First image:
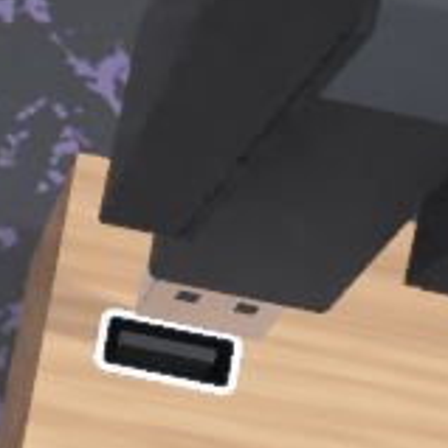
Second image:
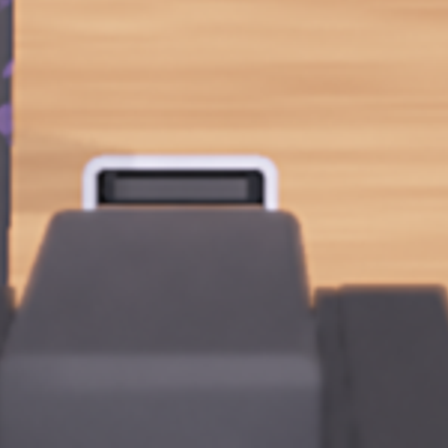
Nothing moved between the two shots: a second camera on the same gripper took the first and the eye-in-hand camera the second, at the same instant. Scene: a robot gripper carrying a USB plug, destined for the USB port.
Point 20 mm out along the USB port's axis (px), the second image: (172, 281)
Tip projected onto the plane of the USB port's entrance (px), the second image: (182, 205)
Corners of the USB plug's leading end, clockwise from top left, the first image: (141, 271), (269, 298), (261, 343), (133, 316)
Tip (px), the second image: (178, 241)
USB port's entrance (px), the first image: (168, 351)
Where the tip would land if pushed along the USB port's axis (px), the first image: (169, 352)
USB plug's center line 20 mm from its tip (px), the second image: (170, 331)
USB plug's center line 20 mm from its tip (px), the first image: (278, 199)
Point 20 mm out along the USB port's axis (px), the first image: (234, 257)
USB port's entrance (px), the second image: (180, 204)

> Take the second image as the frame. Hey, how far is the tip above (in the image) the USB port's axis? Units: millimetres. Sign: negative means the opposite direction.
-0.1
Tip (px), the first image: (201, 307)
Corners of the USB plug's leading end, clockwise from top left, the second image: (90, 206), (267, 206), (267, 277), (89, 277)
